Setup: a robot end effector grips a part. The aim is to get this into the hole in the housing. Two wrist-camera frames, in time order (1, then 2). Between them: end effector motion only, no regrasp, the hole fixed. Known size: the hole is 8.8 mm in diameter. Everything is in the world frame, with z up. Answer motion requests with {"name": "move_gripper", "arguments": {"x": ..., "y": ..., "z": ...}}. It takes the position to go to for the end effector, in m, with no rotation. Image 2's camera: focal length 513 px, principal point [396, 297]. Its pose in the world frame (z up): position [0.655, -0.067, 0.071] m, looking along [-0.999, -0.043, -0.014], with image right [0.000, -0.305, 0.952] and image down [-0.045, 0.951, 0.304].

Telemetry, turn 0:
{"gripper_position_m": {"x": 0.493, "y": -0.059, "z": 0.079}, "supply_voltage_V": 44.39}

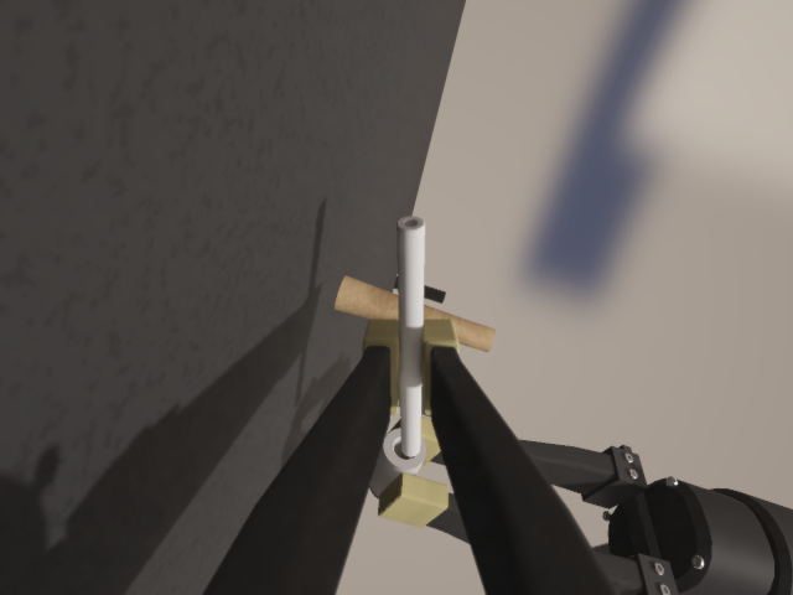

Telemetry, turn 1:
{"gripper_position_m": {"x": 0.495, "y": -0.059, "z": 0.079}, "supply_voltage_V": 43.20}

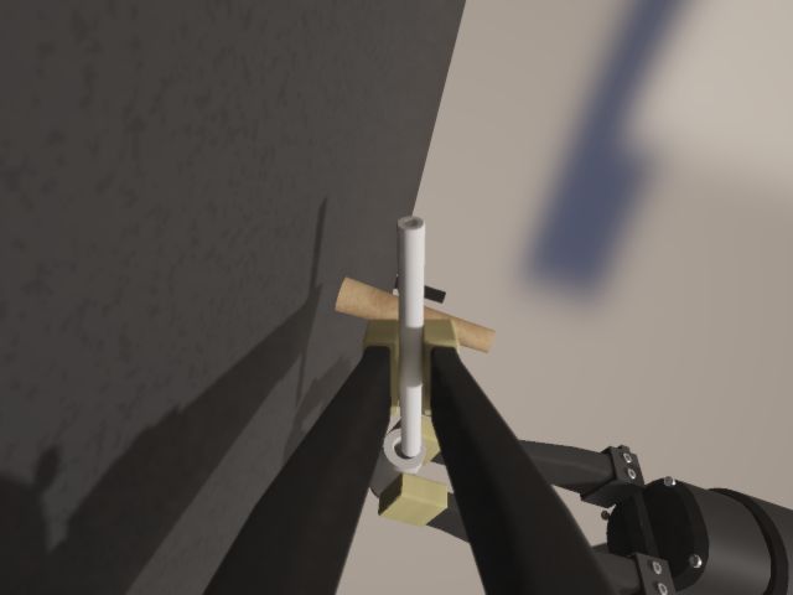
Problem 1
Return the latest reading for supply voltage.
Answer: 43.20 V
